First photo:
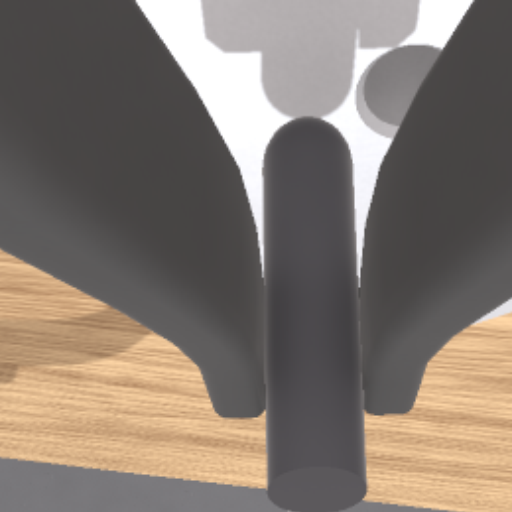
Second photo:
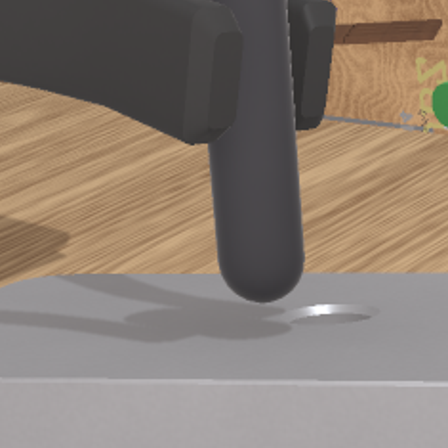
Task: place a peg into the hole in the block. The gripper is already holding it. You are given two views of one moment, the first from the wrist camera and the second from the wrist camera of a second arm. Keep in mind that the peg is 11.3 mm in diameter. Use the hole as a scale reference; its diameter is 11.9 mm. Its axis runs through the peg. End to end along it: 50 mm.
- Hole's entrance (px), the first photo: (411, 94)
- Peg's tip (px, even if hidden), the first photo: (306, 132)
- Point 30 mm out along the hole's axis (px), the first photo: (421, 299)
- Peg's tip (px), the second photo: (264, 301)
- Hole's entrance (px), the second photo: (330, 314)
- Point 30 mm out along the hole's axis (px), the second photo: (313, 91)
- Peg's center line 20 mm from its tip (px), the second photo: (252, 146)
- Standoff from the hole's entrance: 4.2 mm
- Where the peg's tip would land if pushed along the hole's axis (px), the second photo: (267, 333)
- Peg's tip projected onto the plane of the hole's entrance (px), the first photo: (306, 105)
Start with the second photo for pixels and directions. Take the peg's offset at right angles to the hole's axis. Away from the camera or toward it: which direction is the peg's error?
Toward the camera.
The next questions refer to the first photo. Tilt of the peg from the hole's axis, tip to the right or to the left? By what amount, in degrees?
1° left
